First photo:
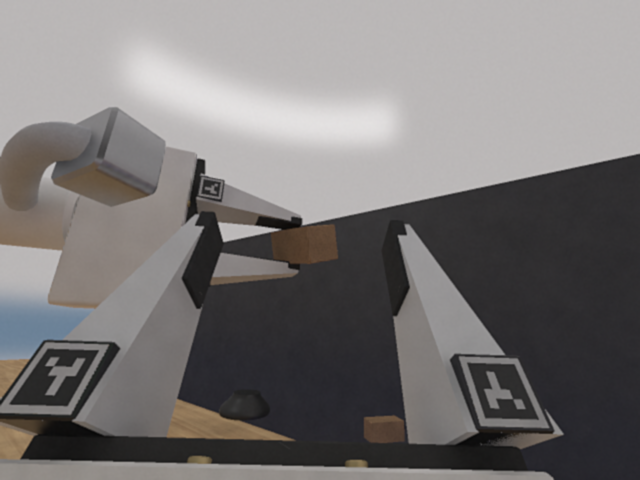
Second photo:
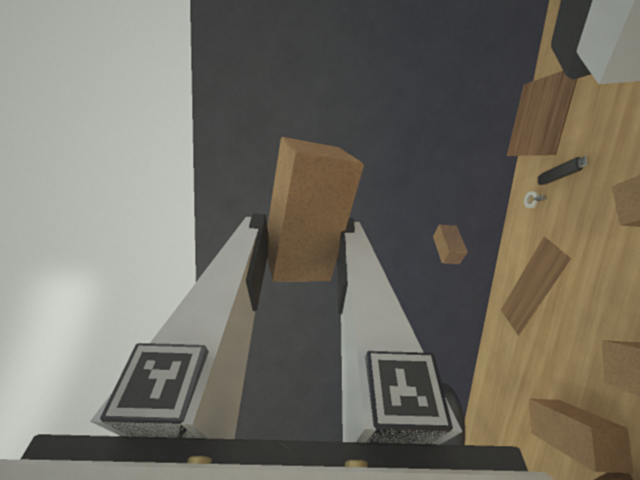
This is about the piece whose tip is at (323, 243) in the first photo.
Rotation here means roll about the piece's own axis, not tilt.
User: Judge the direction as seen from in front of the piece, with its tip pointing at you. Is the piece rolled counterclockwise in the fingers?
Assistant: yes
